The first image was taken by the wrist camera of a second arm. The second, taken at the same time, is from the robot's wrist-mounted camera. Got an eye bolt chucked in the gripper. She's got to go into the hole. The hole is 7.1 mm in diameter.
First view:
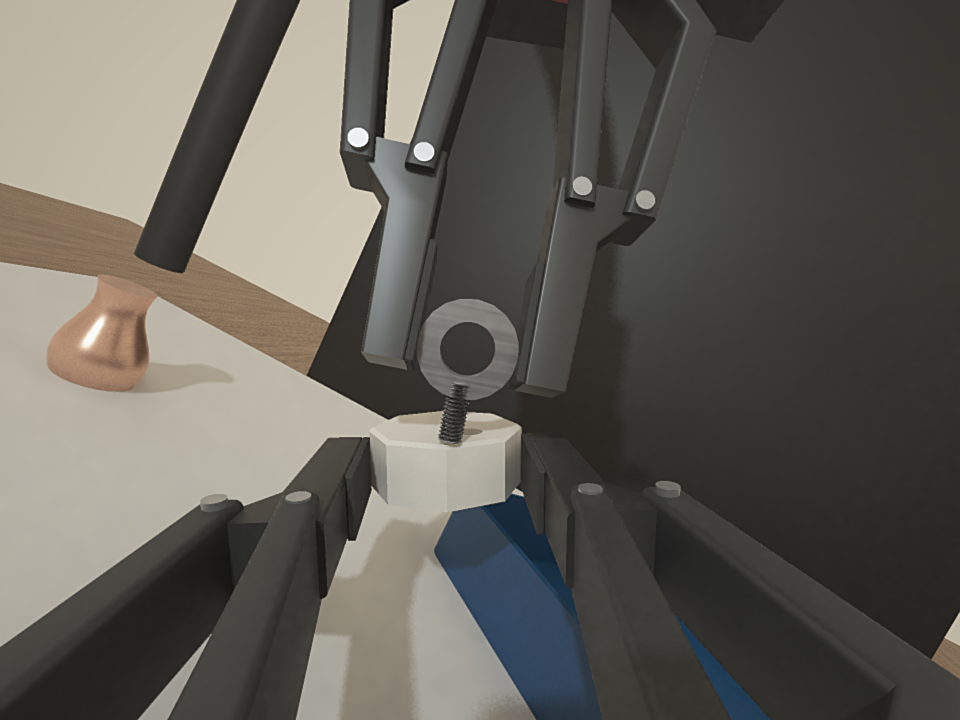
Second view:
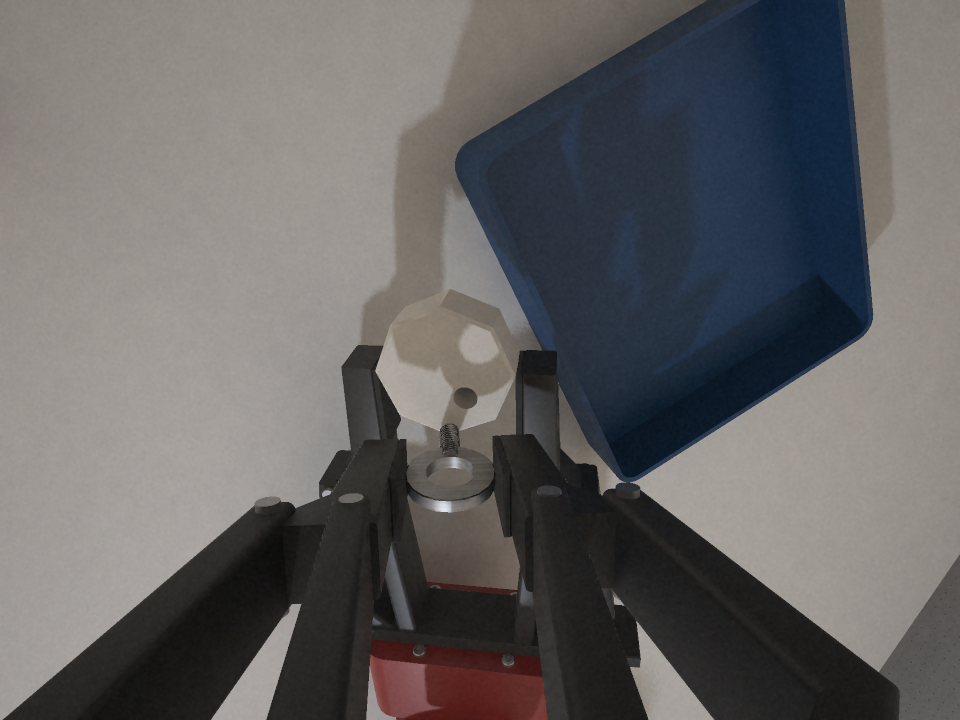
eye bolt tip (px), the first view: (449, 440)
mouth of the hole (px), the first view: (469, 431)
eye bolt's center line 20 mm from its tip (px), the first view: (466, 358)
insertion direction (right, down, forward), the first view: [0.01, 0.99, 0.12]
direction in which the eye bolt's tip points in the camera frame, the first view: [-0.20, 0.97, 0.10]
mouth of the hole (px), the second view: (465, 398)
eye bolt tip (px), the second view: (449, 431)
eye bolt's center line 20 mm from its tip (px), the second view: (450, 472)
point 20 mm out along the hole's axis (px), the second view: (452, 436)
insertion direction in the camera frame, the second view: [0.14, -0.42, 0.90]
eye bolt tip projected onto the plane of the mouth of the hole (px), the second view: (449, 430)
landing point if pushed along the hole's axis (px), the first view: (449, 443)
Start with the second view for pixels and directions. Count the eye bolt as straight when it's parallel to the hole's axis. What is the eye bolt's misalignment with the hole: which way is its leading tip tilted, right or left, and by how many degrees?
Left, 11.2 degrees
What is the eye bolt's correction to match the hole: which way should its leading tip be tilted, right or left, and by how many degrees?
Right, 11.2 degrees
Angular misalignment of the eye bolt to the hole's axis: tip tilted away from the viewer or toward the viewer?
away
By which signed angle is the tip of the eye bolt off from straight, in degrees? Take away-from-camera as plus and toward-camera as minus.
+3.9°
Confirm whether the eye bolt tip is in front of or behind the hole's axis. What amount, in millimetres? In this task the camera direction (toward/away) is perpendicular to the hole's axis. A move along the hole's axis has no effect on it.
12 mm behind
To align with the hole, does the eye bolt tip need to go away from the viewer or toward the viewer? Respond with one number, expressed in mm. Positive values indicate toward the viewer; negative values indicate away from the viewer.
+12
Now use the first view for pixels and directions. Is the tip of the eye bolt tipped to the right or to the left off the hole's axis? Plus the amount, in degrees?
11.9 degrees left
